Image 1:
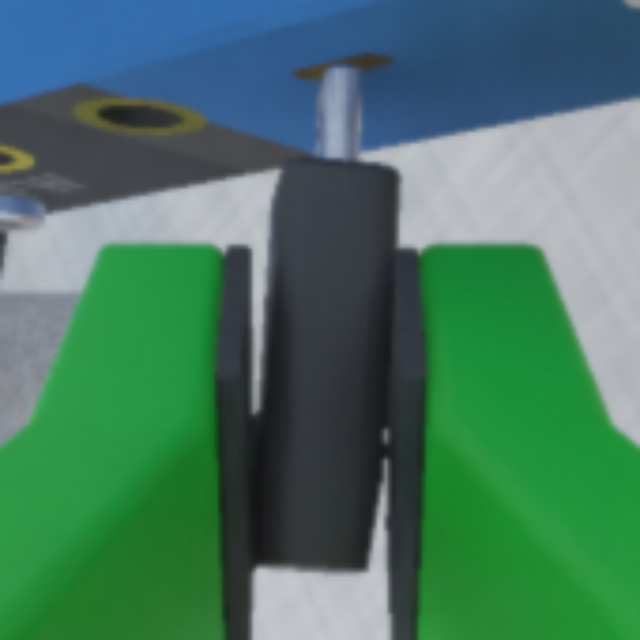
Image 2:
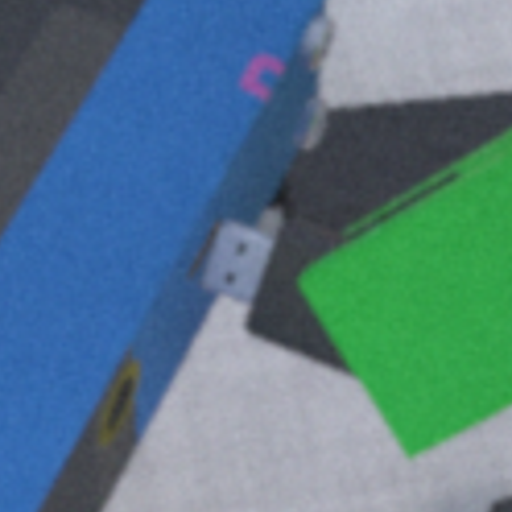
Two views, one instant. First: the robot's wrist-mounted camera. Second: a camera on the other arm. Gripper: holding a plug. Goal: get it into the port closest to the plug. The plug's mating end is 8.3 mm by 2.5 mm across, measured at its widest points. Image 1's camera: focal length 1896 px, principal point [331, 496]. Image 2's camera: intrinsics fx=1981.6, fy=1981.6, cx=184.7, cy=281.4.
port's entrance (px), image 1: [341, 67]
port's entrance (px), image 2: [204, 249]
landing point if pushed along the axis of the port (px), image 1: [341, 67]
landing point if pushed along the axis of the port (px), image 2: [204, 249]
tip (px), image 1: [341, 81]
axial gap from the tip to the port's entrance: 1 mm
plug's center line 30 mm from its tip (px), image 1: [313, 518]
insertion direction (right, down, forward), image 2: [-0.90, -0.37, 0.22]

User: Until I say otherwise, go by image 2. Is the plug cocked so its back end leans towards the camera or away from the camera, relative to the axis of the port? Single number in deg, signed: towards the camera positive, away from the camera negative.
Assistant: 0
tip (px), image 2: [212, 252]

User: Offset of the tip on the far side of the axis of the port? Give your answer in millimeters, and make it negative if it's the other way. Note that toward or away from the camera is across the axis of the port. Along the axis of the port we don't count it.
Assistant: 0
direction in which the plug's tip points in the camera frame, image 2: [-0.90, -0.37, 0.23]
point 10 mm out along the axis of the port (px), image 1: [333, 211]

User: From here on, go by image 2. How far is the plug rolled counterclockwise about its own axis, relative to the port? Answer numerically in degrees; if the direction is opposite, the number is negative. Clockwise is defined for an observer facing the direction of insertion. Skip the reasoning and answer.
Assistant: 39
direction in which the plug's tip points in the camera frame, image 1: [0.06, -1.00, 0.07]
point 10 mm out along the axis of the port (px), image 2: [284, 281]
